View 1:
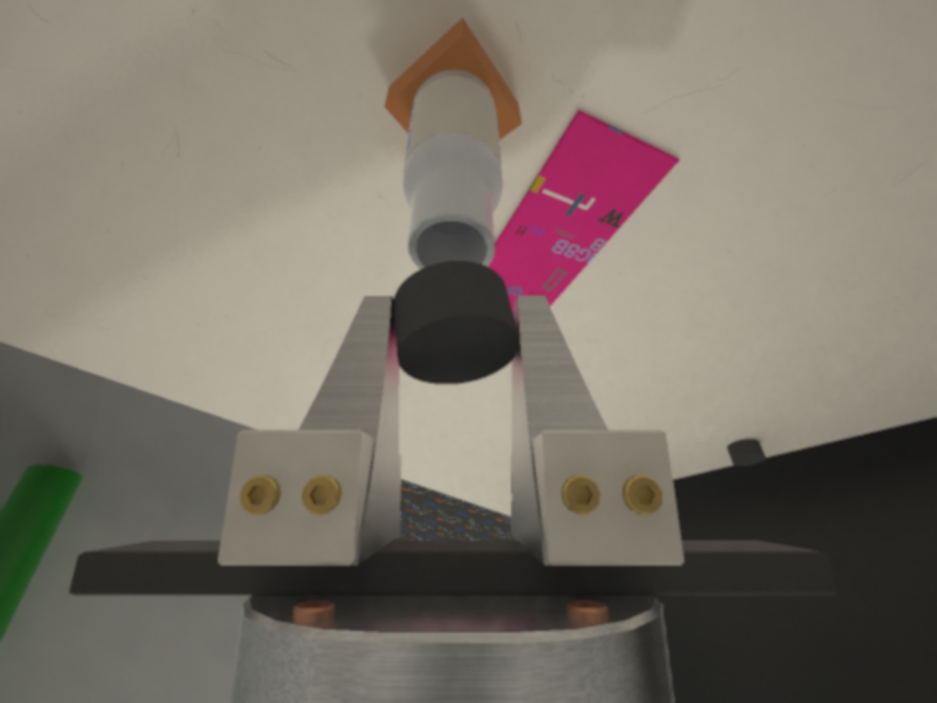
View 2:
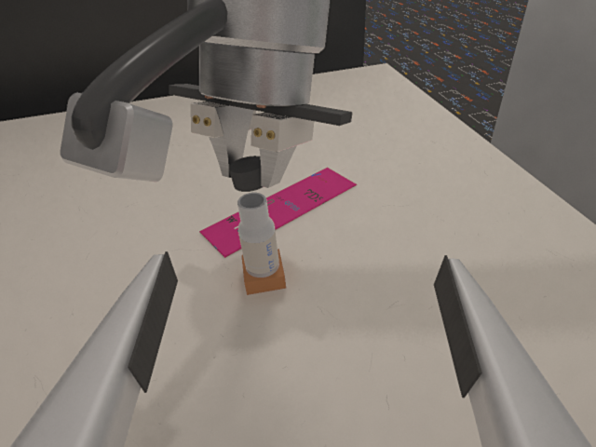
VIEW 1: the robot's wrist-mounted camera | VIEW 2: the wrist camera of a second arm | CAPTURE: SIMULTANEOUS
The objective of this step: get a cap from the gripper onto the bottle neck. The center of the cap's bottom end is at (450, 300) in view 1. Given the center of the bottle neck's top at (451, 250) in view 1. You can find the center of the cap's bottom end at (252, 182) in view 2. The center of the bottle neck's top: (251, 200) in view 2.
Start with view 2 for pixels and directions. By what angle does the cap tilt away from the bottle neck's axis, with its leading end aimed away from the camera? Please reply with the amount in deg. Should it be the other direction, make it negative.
-7.2
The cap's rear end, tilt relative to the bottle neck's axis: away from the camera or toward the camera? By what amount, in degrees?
Away, 7.2°
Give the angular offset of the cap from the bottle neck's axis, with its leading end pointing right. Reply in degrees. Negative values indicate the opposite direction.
4.7
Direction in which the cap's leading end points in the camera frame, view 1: [-0.14, -0.82, 0.55]
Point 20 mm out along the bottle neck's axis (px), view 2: (247, 174)
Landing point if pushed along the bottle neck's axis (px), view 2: (254, 198)
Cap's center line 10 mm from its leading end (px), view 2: (248, 168)
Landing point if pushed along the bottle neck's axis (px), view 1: (451, 260)
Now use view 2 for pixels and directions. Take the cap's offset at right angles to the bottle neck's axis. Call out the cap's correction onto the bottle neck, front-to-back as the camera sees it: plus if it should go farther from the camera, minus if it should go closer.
-2 mm
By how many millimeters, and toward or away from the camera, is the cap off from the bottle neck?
2 mm away from the camera.
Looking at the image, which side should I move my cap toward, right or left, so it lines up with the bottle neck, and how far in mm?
Left, 2 mm
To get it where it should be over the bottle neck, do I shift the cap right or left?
left
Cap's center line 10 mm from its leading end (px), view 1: (457, 340)
